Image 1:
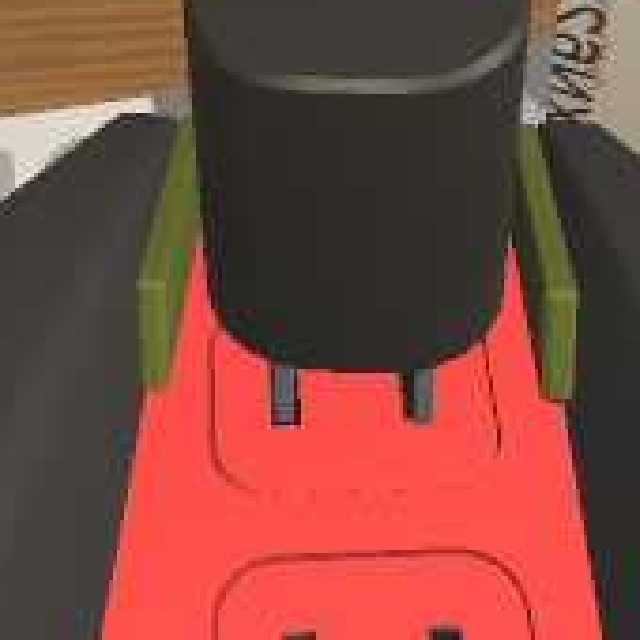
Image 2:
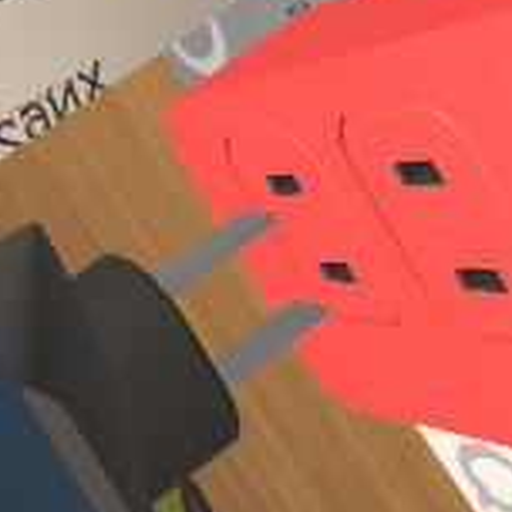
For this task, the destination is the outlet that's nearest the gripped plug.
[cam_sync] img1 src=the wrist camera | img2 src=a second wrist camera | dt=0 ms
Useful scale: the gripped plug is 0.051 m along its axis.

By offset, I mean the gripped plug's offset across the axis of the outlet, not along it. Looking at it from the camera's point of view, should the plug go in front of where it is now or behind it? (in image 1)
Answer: behind
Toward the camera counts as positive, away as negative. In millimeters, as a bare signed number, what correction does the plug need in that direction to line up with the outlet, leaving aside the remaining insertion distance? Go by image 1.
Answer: -5.3
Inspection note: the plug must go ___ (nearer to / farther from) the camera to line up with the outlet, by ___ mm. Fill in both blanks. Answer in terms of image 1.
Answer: Farther from, 5.3 mm
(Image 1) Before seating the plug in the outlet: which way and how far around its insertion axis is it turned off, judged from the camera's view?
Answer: clockwise 5°
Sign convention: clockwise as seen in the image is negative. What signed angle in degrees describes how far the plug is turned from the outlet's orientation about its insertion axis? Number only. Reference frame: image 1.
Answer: -5
